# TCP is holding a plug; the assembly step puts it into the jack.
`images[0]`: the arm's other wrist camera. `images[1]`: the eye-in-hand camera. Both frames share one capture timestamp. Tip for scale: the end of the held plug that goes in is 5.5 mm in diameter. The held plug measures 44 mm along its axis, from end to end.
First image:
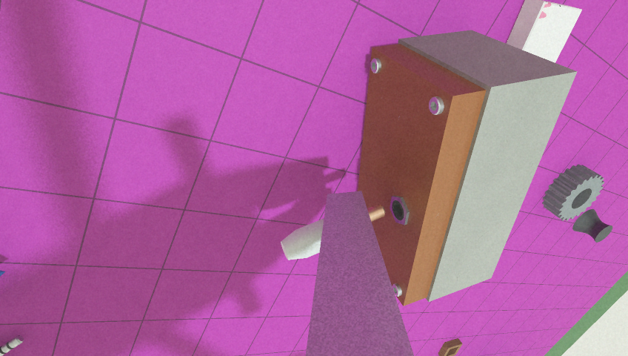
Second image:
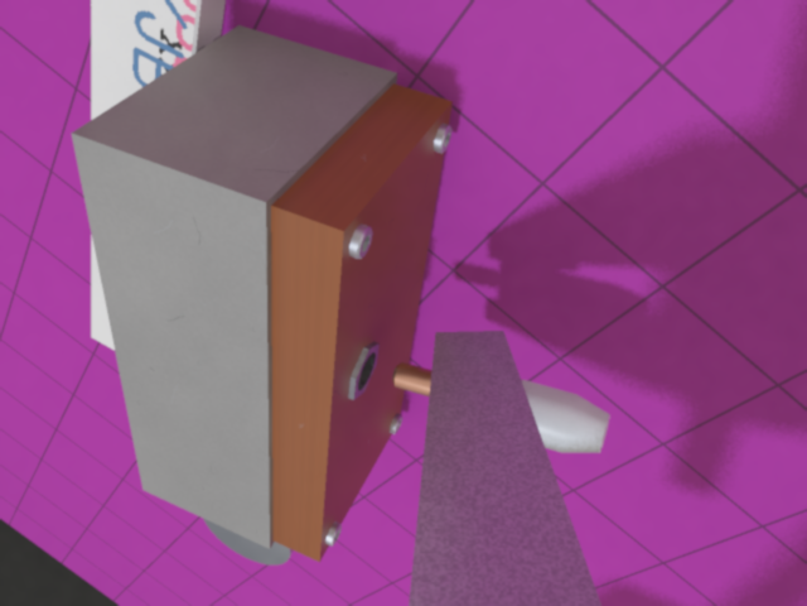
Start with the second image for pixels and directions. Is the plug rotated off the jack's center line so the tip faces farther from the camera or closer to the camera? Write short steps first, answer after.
If it were straight, the plug would be seen about 79° from end-on
It's seen about 72° from end-on
Its tail end leans 79 - 72 = 7° closer to the camera, so its tip points farther from the camera
Answer: Farther
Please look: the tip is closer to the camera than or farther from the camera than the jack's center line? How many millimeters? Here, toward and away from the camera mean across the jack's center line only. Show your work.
The second image: tip at (396, 373), jack at (366, 371)
The first image: tip at (382, 209), jack at (397, 210)
Let g be the gap along the axis, d the offset away from the second image's camera, and s the offset downward in the second image
s ≈ -1.9 mm
In the second image it looks 5.9 mm out along the axis: 0.97 g + 0.23 d = 5.9
In the first image it looks -2.0 mm across the axis (down is positive): -1.0 d + 0.1 s = -2.0
Solving: g = 5.7 mm, d = 1.8 mm
Answer: Farther, 1.8 mm
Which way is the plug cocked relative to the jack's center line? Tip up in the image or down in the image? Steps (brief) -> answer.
Tip at (396, 373)
30 mm back along its center line: (534, 413)
If it were straight, that would be at (531, 427)
The difference has a component of 13.5 px up in the image
At about 5.03 px/mm, that's 13.5 / 5.03 = 2.7 mm
Its tail end leans asin(2.7 / 30) = 5° that way, so its tip points down in the image
Answer: Down
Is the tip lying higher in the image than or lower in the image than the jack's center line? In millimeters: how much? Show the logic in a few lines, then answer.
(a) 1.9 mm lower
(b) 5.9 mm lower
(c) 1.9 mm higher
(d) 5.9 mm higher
Tip at (396, 373), jack at (366, 371)
Gap along the axis ≈ 5.7 mm
Pushed straight in, it lands at (371, 363)
Its miss has a component of 8.9 px up in the image
Scale that way ≈ 4.78 px/mm
Offset = 8.9 / 4.78 = 1.9 mm
Answer: c
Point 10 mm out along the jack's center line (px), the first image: (376, 216)
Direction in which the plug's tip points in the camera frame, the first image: [0.91, -0.34, 0.24]
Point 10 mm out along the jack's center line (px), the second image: (410, 388)
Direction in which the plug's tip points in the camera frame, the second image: [-0.92, -0.23, 0.33]
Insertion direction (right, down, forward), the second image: [-0.91, -0.34, 0.22]
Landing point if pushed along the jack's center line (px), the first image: (394, 206)
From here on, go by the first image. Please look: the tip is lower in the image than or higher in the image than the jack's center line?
Higher
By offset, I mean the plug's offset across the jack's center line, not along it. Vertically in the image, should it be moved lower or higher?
Lower
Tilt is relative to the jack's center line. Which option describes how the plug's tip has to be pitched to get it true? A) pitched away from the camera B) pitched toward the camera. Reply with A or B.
A
